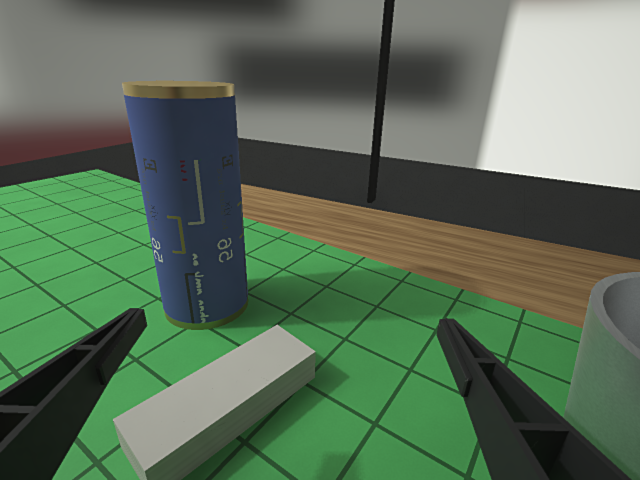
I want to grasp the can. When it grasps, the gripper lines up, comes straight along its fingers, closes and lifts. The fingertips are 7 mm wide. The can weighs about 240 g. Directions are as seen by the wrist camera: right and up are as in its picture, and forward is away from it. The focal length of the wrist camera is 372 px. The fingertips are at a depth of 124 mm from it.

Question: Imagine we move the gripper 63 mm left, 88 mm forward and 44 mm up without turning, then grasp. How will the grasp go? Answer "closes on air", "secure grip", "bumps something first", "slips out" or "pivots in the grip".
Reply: secure grip
